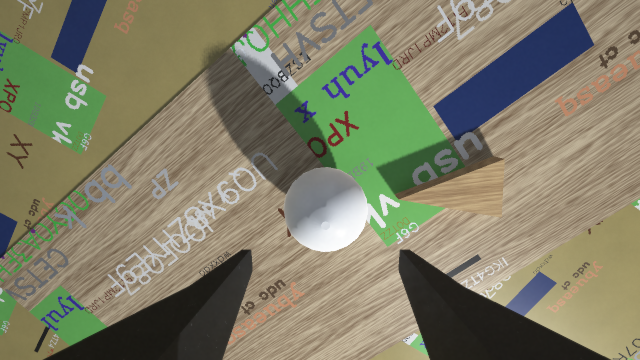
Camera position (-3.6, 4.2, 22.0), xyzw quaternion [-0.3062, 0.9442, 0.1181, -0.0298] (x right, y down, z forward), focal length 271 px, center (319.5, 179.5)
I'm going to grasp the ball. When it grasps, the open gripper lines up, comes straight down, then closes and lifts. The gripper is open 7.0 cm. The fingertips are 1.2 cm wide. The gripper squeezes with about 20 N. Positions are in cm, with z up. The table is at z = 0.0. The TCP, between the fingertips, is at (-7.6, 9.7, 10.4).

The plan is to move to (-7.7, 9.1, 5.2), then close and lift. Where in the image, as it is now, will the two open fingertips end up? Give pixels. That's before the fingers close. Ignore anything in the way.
(279, 212) and (385, 212)

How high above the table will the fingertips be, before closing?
5.2 cm

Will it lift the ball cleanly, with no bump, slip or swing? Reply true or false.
false

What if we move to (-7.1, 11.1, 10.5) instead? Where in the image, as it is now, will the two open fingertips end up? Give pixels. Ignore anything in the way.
(226, 277) and (372, 277)

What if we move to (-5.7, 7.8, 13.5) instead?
(212, 238) and (417, 238)

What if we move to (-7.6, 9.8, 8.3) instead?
(261, 240) and (387, 240)

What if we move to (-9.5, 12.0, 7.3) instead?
(271, 276) and (385, 276)

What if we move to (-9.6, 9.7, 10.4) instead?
(286, 281) and (431, 281)

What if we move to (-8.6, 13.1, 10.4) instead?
(233, 318) and (371, 318)

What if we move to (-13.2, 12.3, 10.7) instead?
(315, 357) and (452, 358)

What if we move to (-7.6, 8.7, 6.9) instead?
(276, 216) and (394, 216)
